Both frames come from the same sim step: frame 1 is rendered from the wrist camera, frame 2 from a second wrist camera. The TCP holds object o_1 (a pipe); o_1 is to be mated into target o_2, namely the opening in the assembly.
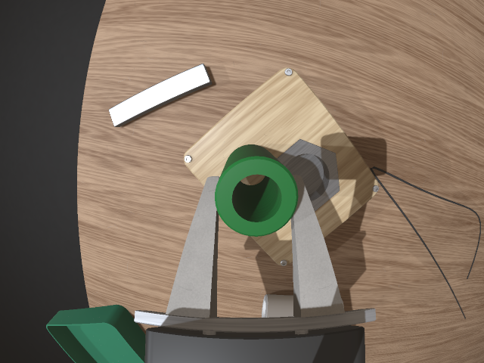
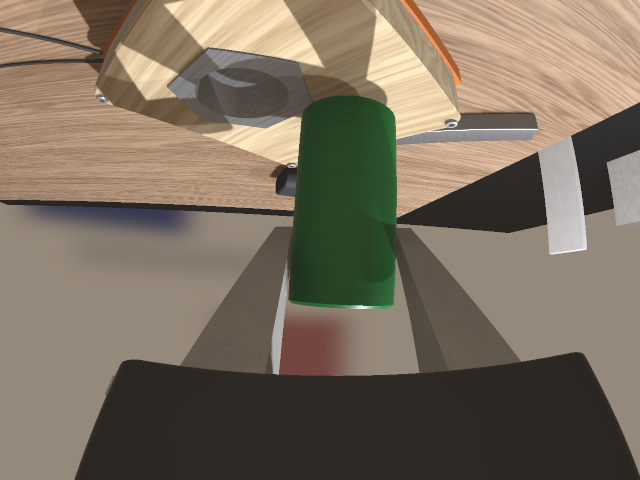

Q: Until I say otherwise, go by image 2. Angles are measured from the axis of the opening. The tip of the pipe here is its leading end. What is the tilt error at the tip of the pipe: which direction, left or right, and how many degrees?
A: Right, 2°

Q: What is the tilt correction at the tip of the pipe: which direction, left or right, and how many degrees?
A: Left, 2°

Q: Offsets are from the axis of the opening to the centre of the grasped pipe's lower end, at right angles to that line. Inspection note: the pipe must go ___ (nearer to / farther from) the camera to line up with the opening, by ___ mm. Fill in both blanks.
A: Nearer to, 3.4 mm

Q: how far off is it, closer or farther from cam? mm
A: farther, 3.4 mm

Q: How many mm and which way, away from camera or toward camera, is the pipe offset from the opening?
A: 3.4 mm away from the camera.

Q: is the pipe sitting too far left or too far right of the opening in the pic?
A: too far right

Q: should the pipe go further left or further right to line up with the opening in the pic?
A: further left
